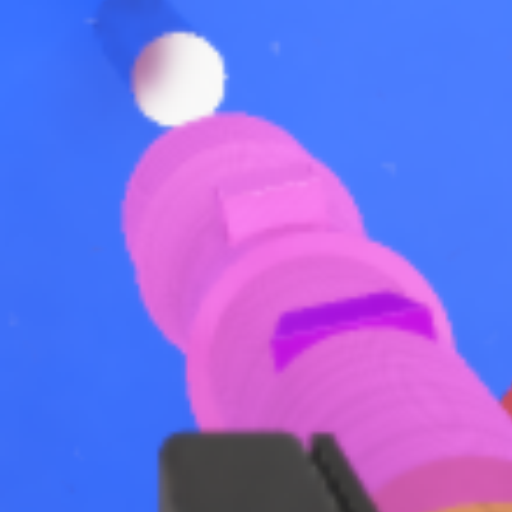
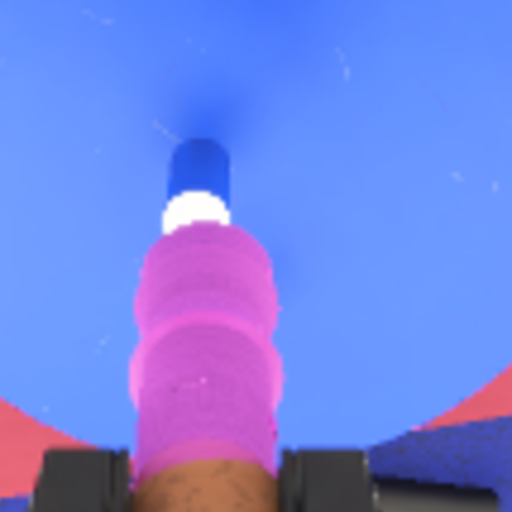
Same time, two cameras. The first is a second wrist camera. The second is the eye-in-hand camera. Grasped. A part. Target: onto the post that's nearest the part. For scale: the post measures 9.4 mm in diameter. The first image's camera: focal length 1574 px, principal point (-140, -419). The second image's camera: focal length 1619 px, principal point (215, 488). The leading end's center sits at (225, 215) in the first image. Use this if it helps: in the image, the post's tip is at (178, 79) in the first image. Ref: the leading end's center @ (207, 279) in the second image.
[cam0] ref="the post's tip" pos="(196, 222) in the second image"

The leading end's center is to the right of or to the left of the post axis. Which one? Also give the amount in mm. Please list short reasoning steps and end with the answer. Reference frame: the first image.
Leading end at (225, 215), post at (178, 79)
Gap along the axis ≈ 25.2 mm
Pushed straight on, it lands at (157, 117)
Its miss has a component of 21.4 px to the left
Scale that way ≈ 9.89 px/mm
Offset = 21.4 / 9.89 = 2.2 mm
Final answer: left, 2.2 mm
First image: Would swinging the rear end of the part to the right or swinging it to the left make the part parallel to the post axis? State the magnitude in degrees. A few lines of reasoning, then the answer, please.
Leading end at (225, 215)
30 mm back along its center line: (340, 397)
If it were straight, that would be at (349, 394)
The difference has a component of 8.9 px to the left
At about 15.15 px/mm, that's 8.9 / 15.15 = 0.6 mm
Its rear end leans asin(0.6 / 30) = 1° that way, so its leading end points to the right
Final answer: right, 1°
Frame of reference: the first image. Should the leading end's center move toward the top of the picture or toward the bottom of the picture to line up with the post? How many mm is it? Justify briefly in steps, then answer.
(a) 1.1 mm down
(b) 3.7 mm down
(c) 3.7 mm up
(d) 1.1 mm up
Leading end at (225, 215), post at (178, 79)
Gap along the axis ≈ 25.2 mm
Pushed straight on, it lands at (157, 117)
Its miss has a component of 37.1 px toward the bottom of the picture
Scale that way ≈ 10.01 px/mm
Offset = 37.1 / 10.01 = 3.7 mm
Final answer: c
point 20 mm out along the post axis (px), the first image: (233, 149)
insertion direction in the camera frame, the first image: [-0.04, 0.01, 1.00]
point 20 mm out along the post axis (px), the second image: (192, 286)
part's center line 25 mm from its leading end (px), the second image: (206, 375)
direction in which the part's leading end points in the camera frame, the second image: [0.00, -0.56, 0.83]
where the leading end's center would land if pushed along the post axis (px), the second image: (211, 198)
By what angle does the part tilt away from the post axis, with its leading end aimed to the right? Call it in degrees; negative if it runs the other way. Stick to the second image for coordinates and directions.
-1
